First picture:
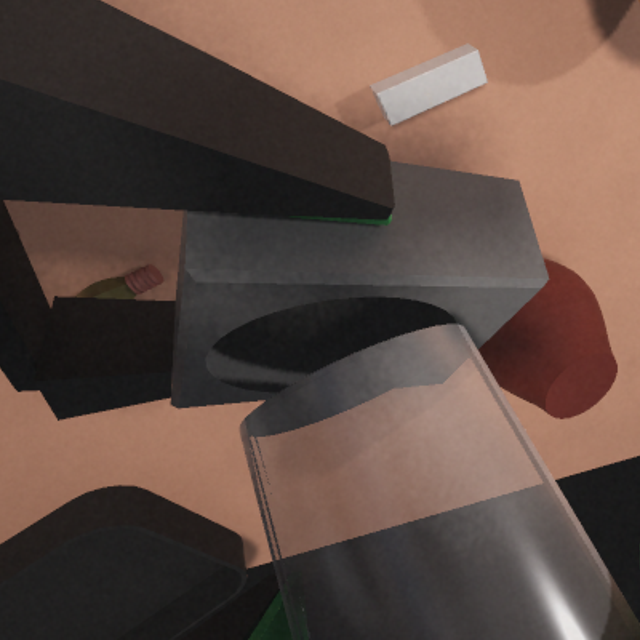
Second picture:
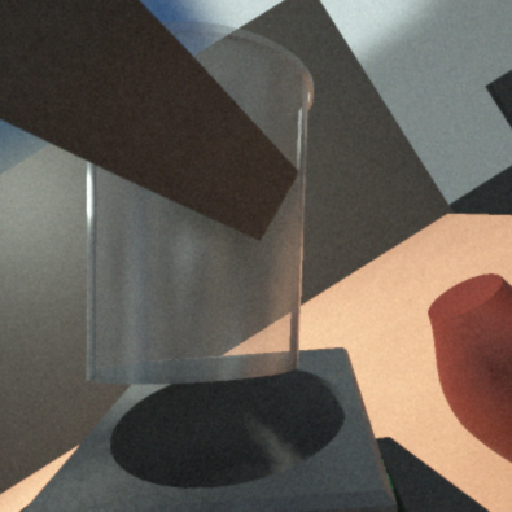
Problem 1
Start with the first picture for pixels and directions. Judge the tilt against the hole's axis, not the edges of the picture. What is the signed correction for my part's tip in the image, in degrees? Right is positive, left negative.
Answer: 15°
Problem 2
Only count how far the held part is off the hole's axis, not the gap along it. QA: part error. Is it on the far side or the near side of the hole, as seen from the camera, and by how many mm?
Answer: Near side, 6.7 mm
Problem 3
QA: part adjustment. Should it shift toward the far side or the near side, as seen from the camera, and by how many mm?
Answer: Far side, 6.7 mm
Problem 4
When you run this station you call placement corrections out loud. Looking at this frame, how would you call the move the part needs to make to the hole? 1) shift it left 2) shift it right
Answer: 1
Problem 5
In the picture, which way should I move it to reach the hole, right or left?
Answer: left
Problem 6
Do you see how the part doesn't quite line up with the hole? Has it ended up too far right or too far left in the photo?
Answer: It's ended up too far right.
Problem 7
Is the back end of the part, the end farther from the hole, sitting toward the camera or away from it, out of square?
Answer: Away from it
